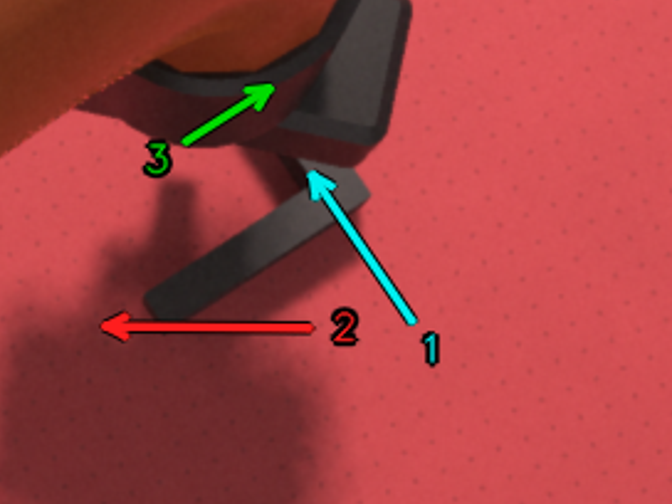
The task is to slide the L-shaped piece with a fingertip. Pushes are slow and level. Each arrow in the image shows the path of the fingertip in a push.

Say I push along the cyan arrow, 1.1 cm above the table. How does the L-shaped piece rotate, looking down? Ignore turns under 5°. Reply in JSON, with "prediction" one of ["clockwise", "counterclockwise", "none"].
{"prediction": "counterclockwise"}
